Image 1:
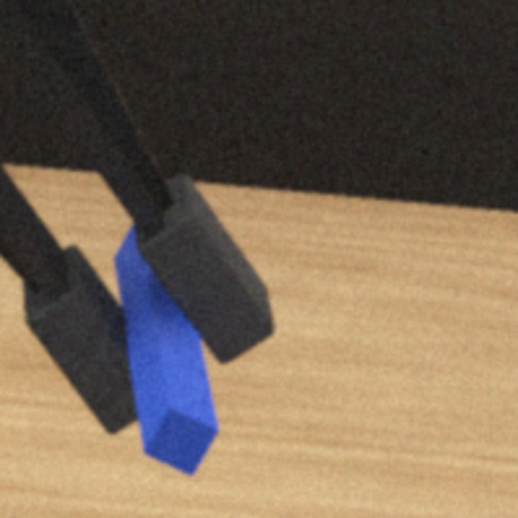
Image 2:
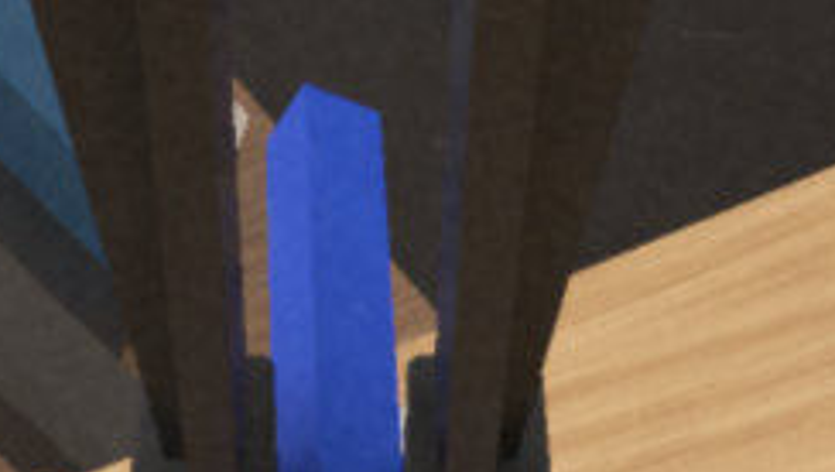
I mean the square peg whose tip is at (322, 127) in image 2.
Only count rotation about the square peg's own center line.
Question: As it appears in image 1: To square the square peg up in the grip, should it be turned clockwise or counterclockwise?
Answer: Clockwise
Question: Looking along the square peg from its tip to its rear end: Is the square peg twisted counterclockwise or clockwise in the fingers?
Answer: Counterclockwise
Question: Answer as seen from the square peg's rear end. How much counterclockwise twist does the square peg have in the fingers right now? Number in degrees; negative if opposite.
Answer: -28.4
